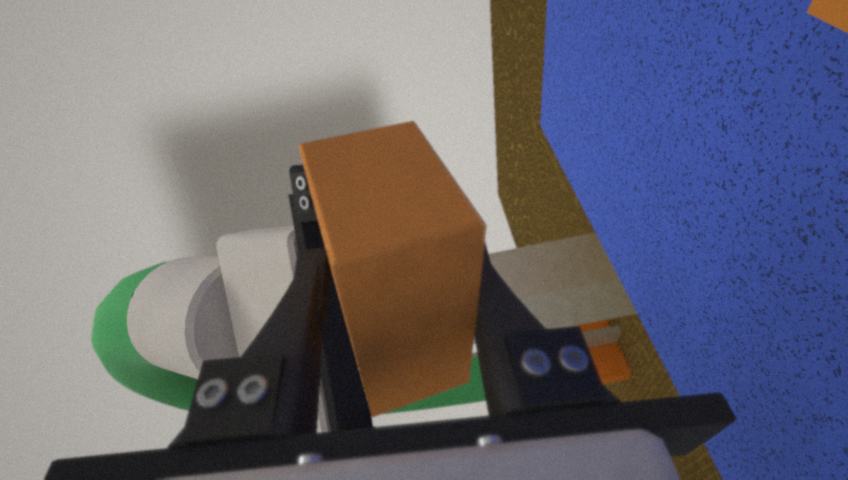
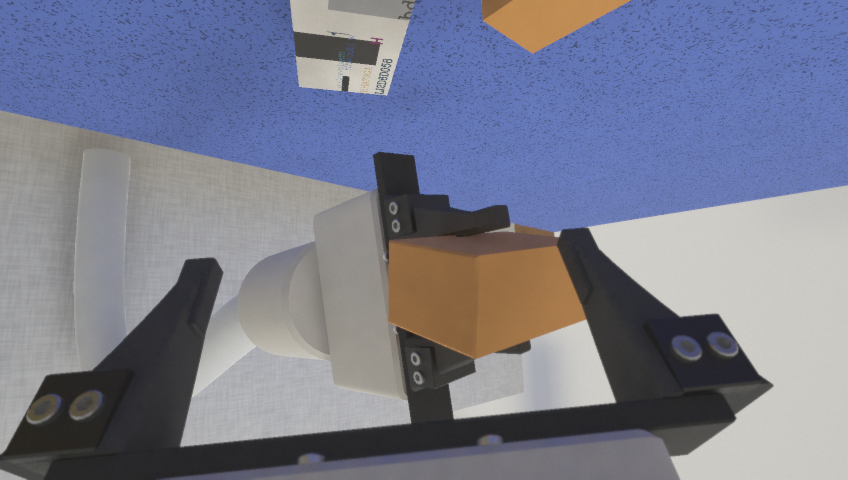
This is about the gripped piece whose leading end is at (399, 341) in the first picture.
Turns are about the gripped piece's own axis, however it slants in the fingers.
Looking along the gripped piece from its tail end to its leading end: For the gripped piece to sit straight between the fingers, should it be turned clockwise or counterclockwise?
Clockwise
